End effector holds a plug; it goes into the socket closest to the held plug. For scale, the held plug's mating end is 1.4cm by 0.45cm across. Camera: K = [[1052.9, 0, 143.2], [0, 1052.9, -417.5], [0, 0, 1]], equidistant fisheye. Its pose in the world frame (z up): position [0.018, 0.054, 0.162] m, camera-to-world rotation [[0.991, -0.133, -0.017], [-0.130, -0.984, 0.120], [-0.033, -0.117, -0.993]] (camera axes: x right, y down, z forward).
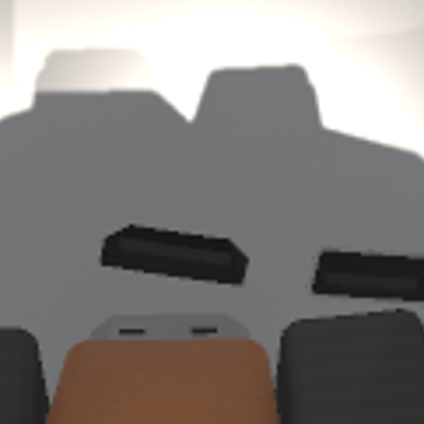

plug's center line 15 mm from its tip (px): x=165, y=408
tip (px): x=170, y=334
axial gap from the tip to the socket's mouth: 13 mm
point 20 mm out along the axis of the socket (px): x=181, y=337
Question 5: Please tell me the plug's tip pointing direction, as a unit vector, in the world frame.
[-0.01, -0.17, -0.99]
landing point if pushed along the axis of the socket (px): x=168, y=282
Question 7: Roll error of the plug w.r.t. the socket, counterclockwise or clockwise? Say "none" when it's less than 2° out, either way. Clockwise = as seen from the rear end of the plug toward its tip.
counterclockwise
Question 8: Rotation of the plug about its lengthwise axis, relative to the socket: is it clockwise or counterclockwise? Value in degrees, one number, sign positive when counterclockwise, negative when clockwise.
12
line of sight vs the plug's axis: 25°
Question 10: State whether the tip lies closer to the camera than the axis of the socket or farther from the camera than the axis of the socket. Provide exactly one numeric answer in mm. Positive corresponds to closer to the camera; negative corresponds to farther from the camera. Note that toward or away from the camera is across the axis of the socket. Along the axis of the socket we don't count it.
-3
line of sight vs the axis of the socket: 22°
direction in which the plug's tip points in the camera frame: [0.05, 0.28, 0.96]
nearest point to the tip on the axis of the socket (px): x=178, y=303
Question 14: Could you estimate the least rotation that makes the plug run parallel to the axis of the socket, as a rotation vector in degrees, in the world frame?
[2, 2, 0]
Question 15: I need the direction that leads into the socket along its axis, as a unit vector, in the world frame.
[-0.04, -0.14, -0.99]
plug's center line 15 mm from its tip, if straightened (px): x=173, y=412
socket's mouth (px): x=175, y=254
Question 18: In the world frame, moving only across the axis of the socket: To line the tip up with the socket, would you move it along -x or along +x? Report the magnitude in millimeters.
+x, 1 mm
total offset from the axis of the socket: 3 mm
